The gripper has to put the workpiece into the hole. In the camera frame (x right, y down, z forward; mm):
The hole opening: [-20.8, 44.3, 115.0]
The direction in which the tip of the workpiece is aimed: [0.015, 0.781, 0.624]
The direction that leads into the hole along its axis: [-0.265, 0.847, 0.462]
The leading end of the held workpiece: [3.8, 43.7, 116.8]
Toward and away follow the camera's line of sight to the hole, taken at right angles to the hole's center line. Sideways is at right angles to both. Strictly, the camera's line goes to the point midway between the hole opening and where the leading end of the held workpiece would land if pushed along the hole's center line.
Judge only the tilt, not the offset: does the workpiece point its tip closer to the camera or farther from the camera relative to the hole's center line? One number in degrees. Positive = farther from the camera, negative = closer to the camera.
13

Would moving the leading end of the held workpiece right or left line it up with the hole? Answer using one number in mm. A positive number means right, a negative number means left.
-22.9

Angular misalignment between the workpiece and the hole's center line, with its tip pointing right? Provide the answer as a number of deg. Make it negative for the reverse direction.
14

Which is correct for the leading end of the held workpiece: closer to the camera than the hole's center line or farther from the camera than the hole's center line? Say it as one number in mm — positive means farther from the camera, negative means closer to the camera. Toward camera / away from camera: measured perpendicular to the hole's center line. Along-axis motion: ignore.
6.6
